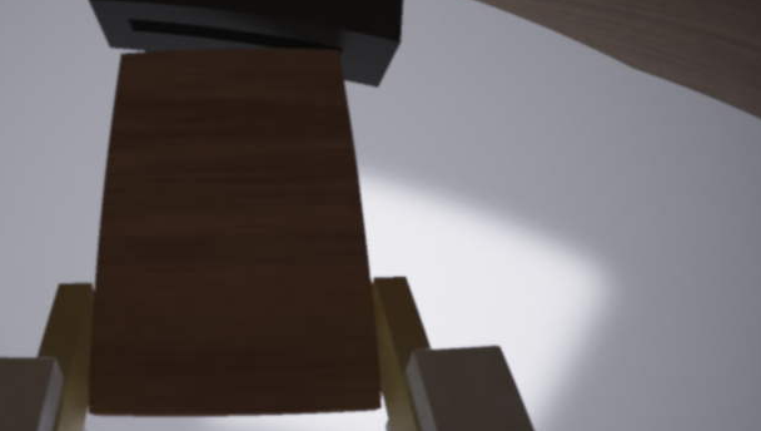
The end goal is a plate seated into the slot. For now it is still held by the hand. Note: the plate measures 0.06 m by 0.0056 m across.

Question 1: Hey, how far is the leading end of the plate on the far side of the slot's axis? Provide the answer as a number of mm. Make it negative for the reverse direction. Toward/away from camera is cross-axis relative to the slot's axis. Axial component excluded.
-0.2
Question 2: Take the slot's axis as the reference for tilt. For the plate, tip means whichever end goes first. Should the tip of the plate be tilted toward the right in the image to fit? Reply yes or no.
yes
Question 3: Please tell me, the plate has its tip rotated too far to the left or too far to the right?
Too far to the left.
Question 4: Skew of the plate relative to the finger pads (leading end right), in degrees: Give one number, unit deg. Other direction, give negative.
0
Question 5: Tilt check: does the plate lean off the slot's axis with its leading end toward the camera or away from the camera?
Away
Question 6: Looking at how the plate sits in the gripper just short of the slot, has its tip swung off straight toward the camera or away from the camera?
Its tip has swung 15° away from the camera.
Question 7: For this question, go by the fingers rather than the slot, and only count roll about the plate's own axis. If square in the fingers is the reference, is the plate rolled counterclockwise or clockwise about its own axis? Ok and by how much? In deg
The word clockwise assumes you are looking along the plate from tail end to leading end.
0°
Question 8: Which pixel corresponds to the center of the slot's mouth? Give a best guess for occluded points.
[233, 35]
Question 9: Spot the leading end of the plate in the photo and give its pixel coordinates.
[230, 54]
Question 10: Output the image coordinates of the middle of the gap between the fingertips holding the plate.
[233, 300]
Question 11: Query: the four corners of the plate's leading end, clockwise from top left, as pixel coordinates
[120, 52], [339, 49], [336, 63], [124, 66]
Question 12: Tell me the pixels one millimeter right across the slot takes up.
3.6
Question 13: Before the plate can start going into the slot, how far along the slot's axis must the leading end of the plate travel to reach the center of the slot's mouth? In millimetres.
6.6 mm
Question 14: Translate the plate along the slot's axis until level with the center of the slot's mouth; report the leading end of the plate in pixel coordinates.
[234, 35]
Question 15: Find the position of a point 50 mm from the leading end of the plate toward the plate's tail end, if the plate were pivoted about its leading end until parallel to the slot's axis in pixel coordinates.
[193, 227]
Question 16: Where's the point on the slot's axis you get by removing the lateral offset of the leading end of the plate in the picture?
[229, 55]
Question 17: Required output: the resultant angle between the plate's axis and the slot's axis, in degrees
17°
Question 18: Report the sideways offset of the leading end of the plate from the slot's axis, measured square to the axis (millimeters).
0.3 mm
